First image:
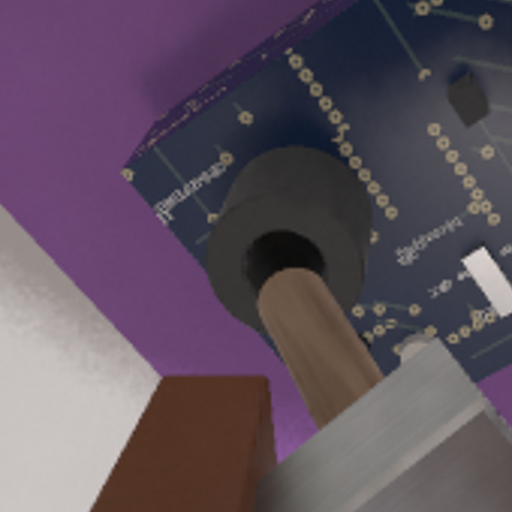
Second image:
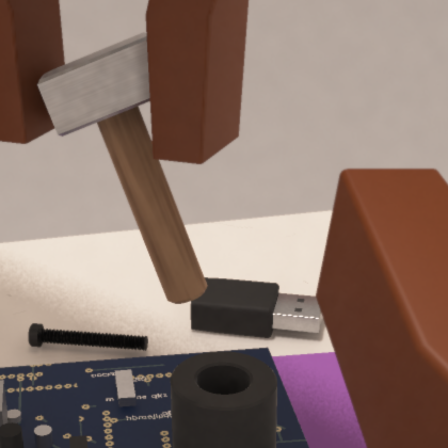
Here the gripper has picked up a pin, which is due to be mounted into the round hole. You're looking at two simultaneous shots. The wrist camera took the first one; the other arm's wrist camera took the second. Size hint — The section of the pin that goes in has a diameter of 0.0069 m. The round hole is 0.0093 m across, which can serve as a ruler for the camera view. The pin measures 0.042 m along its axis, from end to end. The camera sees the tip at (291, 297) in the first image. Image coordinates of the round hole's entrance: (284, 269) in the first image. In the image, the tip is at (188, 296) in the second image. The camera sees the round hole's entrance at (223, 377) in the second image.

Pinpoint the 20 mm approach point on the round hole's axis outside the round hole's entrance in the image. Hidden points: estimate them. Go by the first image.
(258, 358)
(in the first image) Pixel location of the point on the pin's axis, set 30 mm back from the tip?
(389, 468)
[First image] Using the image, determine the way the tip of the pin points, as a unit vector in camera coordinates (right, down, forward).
[-0.34, -0.54, 0.77]
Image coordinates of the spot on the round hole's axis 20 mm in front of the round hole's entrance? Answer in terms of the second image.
(222, 275)
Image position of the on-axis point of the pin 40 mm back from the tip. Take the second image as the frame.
(98, 65)
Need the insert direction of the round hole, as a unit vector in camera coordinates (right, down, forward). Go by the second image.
[0.08, 0.90, 0.42]
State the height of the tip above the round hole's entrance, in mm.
18.1 mm
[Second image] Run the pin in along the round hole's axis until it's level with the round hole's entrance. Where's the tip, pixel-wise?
(190, 389)
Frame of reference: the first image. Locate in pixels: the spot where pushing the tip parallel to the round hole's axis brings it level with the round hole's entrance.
(311, 222)
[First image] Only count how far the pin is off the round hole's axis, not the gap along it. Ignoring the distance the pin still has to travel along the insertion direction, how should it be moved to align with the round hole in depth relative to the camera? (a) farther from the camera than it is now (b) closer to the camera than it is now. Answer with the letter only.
a
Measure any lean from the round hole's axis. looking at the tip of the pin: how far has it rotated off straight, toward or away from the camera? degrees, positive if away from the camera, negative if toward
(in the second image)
-9.7°
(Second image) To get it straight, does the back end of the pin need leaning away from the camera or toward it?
Toward the camera
